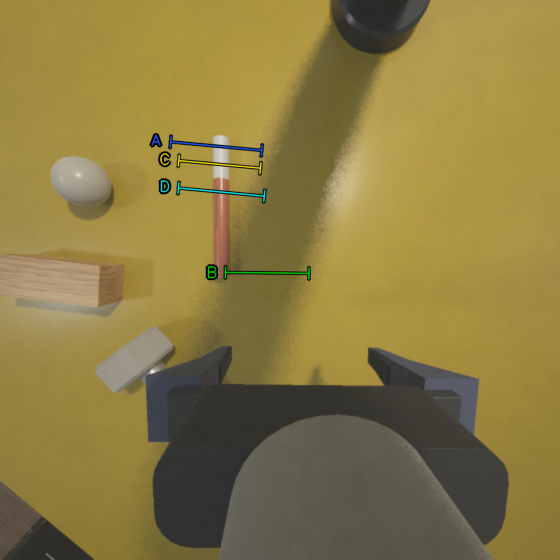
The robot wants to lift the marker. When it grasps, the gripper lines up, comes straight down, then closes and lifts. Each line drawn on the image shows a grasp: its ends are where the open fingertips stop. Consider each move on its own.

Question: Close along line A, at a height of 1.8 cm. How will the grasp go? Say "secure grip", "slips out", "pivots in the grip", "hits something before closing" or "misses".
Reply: misses

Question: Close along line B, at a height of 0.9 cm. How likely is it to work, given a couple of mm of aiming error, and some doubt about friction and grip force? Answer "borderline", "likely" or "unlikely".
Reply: unlikely
